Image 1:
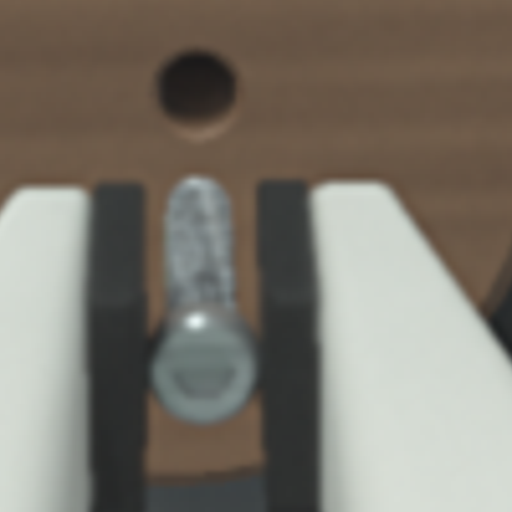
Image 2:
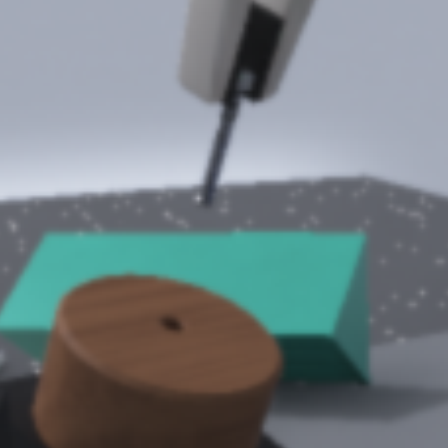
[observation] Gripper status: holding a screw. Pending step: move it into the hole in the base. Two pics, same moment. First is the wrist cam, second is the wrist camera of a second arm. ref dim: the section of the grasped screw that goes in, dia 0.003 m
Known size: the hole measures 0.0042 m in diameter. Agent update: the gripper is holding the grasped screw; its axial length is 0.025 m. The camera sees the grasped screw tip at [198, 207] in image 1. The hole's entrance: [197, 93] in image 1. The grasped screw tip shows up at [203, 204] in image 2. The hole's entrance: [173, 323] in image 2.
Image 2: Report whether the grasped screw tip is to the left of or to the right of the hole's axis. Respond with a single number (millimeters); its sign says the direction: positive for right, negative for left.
-0.5
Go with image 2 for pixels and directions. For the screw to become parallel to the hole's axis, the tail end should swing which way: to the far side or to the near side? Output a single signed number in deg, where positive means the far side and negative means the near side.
0
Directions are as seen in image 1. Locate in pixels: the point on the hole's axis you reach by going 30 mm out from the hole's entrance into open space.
[200, 254]
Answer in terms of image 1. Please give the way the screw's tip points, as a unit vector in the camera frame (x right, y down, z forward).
[0.00, -0.29, 0.96]
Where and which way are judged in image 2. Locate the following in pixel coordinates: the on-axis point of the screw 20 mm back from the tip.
[233, 99]
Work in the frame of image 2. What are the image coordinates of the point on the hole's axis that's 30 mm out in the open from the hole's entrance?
[214, 176]
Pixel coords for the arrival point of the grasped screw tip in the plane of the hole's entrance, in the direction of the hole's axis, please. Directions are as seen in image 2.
[170, 322]
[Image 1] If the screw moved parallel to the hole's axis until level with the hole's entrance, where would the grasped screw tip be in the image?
[196, 83]
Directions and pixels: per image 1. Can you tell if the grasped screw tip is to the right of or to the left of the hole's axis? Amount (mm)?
left, 0.1 mm
